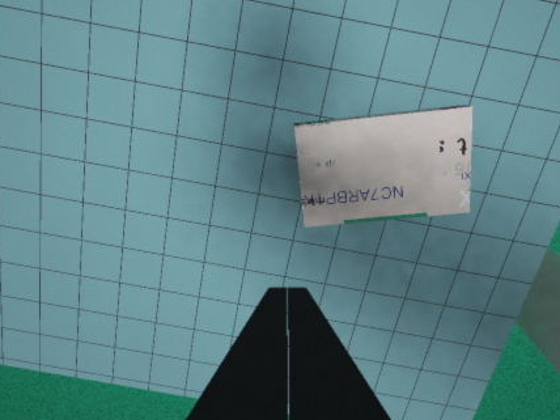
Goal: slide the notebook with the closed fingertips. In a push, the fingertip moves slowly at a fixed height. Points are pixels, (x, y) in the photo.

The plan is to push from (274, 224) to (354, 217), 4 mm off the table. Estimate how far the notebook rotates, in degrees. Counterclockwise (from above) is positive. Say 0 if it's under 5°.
19
